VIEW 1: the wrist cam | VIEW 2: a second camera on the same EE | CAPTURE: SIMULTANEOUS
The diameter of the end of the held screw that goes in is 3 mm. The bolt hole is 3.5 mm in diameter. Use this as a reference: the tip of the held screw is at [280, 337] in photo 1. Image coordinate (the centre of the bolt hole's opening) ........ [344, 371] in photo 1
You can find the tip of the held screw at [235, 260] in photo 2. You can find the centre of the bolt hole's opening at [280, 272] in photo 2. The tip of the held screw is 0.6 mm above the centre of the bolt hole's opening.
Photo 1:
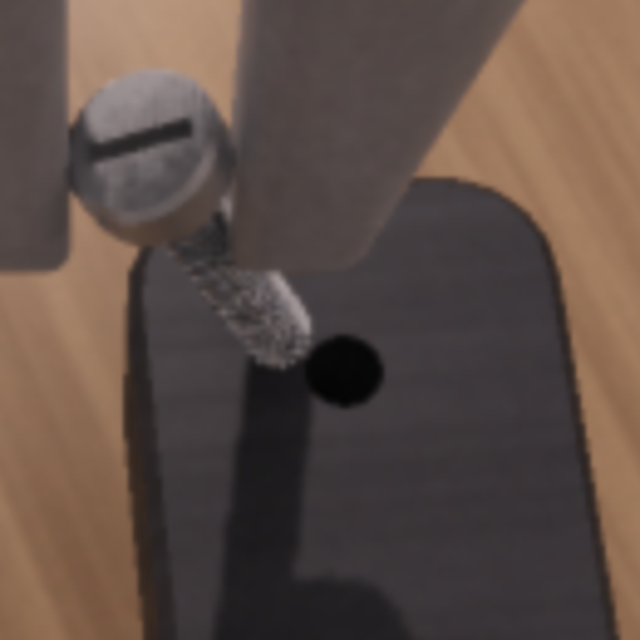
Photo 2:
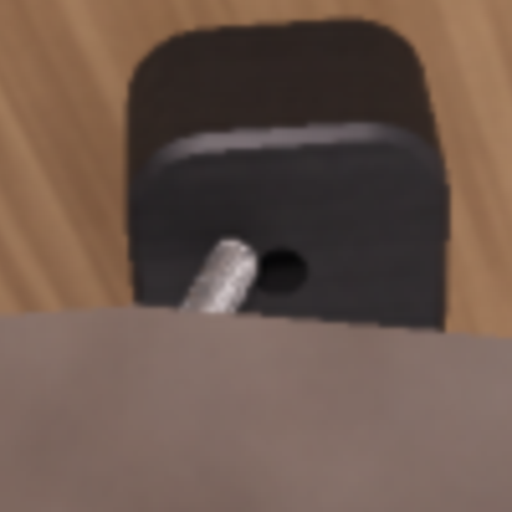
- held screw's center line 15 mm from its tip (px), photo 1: [172, 188]
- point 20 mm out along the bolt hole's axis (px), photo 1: [423, 108]
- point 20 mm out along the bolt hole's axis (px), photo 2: [300, 484]
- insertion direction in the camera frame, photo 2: [0.00, -0.67, 0.75]
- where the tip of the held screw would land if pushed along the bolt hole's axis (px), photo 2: [234, 254]
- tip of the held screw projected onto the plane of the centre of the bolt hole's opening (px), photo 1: [279, 344]
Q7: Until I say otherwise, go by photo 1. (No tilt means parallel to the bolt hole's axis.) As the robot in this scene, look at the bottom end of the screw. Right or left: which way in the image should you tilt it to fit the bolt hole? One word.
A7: left
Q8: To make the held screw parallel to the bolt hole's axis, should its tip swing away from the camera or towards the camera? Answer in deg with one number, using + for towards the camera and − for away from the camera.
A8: 9.7
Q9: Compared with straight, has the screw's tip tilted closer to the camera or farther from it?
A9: Farther from the camera.
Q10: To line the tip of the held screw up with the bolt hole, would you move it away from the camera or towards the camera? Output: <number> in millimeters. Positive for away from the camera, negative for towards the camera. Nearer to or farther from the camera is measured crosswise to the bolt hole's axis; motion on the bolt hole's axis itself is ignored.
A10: -1
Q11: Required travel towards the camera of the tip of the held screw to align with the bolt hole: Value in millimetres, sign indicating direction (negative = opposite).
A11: 1
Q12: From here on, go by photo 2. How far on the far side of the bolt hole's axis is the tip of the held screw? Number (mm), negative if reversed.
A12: -2
